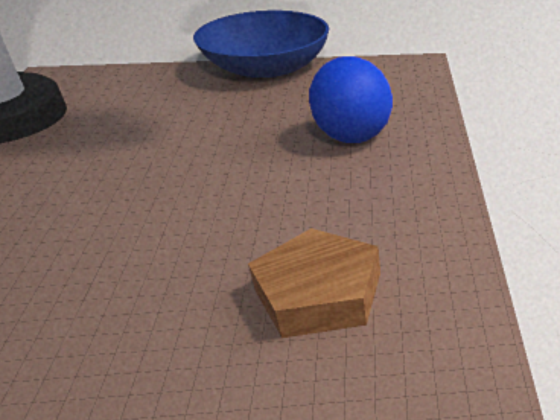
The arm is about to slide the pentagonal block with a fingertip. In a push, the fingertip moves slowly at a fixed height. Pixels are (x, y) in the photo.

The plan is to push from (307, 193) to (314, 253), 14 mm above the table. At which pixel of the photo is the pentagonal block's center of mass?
(318, 281)

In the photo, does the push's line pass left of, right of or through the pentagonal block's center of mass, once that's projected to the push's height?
Through it

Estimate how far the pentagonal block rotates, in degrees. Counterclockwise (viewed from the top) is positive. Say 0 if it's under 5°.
0
